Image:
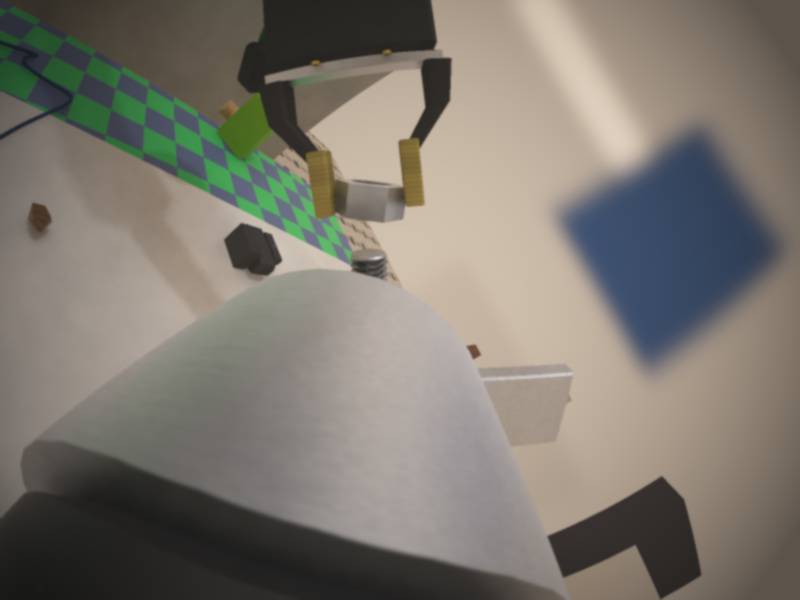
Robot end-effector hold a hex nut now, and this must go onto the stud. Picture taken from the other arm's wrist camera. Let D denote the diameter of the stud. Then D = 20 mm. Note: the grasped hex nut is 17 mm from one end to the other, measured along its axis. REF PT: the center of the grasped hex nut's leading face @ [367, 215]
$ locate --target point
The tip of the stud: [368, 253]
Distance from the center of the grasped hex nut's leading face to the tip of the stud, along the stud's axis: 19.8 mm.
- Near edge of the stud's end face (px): [368, 258]
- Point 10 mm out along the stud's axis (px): [367, 234]
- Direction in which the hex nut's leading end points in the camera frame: [-0.14, 0.90, 0.41]
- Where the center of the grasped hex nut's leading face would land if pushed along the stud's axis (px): [368, 251]
